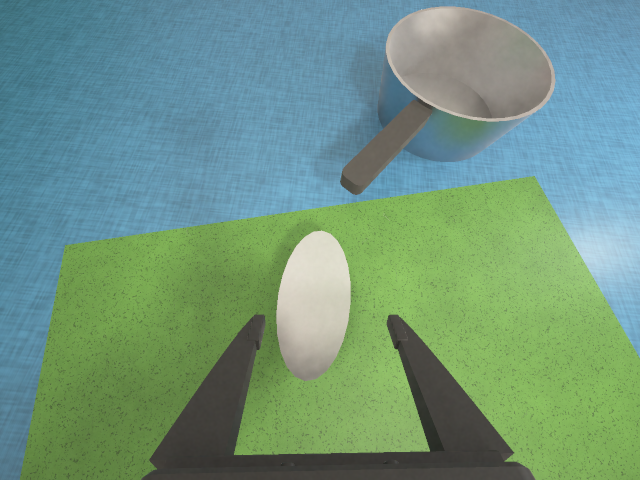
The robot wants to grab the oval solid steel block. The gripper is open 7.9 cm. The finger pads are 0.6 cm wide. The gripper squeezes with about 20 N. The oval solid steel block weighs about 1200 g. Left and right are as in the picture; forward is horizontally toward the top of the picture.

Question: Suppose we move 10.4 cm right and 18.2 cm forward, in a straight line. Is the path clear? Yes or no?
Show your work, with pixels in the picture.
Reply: Path of the gripper's tip: (326, 319) to (436, 112)
Height above the table: 5.9 cm to 5.9 cm
After 11.7 cm, a finger hits the pan at (348, 179).
Answer: No

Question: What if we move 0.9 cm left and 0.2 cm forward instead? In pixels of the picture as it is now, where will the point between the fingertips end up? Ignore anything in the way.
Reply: (312, 316)

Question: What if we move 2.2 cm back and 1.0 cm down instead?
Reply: (326, 353)

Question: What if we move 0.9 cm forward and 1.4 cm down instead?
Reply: (325, 305)

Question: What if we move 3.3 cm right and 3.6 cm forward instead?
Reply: (372, 264)

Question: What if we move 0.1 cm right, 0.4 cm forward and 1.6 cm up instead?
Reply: (330, 311)

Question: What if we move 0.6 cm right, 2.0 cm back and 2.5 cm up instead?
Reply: (342, 359)

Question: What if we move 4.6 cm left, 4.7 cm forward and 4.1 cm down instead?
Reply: (271, 262)

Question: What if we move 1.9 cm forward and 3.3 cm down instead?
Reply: (323, 294)
